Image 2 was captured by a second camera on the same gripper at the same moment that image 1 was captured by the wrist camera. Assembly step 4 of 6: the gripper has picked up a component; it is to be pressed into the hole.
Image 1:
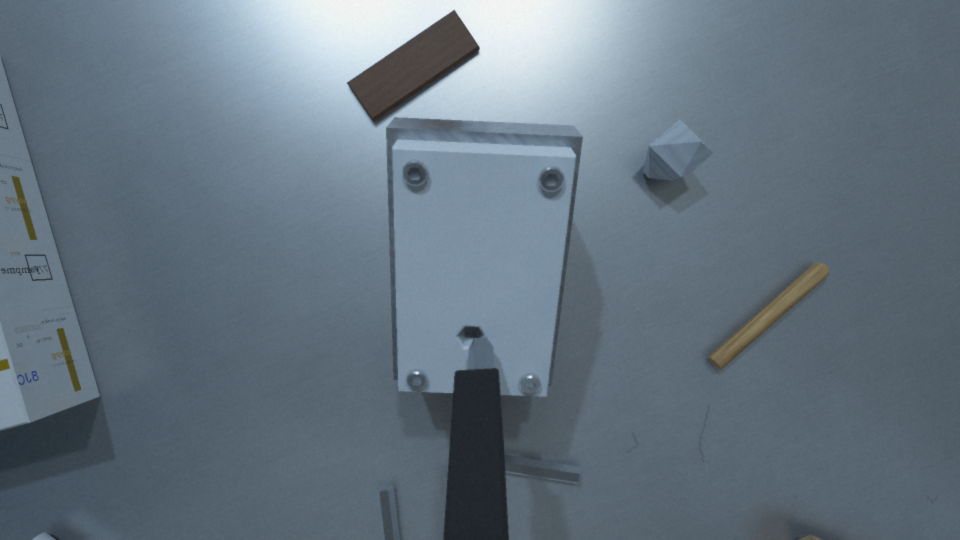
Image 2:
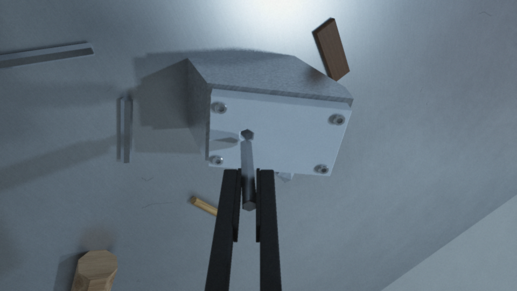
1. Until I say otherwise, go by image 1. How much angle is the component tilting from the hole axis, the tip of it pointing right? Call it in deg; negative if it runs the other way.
0

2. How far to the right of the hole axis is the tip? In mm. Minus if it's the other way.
2.7

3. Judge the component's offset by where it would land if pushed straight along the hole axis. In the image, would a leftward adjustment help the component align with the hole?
Yes

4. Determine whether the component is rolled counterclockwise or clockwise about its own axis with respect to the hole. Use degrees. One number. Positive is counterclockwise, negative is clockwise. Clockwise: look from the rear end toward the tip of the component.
7

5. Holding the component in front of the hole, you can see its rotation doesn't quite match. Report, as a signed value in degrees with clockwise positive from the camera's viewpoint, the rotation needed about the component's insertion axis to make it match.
+7 degrees

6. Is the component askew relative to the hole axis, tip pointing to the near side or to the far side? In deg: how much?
far side, 2°
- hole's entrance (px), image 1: [471, 337]
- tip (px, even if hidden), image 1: [481, 346]
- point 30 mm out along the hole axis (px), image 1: [469, 409]
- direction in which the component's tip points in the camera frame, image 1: [0.00, -0.39, 0.92]
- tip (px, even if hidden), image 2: [245, 144]
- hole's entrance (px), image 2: [246, 135]
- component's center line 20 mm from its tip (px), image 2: [247, 167]
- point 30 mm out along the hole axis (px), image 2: [245, 171]
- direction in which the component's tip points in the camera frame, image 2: [-0.07, -0.56, 0.83]
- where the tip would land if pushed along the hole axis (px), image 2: [246, 139]
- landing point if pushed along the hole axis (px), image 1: [481, 338]
